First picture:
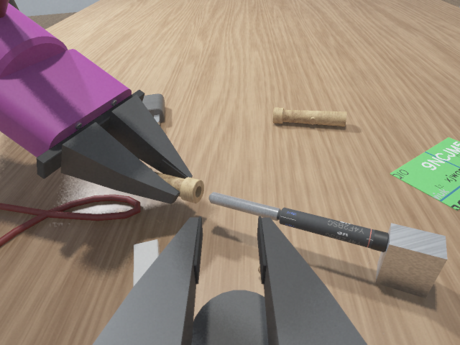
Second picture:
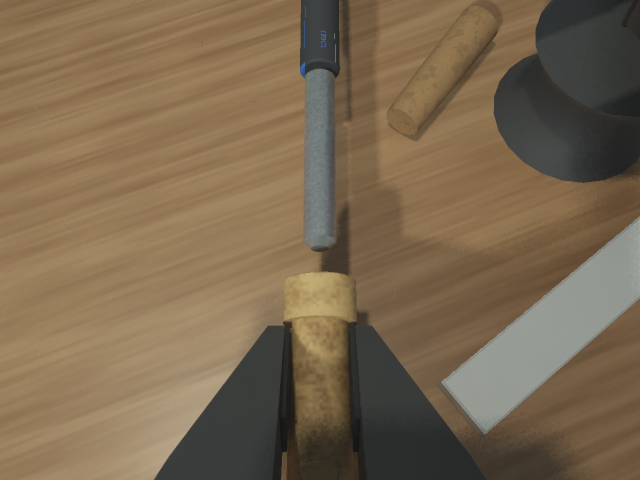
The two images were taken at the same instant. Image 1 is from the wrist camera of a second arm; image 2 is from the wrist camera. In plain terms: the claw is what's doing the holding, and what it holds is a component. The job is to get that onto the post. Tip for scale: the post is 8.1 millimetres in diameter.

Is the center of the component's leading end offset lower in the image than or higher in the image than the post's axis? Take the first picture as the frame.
Higher
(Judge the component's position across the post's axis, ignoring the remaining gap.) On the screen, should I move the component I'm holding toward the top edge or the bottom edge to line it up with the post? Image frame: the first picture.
bottom
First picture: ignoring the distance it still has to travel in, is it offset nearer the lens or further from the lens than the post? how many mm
nearer the lens, 1.7 mm
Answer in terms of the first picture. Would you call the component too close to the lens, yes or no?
Yes
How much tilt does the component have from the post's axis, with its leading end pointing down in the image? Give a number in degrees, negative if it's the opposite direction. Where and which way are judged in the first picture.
-1
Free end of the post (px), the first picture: [210, 197]
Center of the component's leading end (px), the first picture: [198, 191]
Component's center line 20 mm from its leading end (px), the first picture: [174, 185]
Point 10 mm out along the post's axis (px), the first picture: [197, 193]
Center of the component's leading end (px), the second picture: [320, 281]
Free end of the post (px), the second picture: [319, 248]
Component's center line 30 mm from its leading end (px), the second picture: [320, 416]
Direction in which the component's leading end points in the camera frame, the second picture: [0.00, -0.94, 0.34]
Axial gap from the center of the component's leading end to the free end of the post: 8.9 mm
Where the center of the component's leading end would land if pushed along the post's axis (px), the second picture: [320, 245]
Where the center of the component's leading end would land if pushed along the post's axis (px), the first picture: [209, 194]
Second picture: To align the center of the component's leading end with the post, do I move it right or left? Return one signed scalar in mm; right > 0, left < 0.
0.0
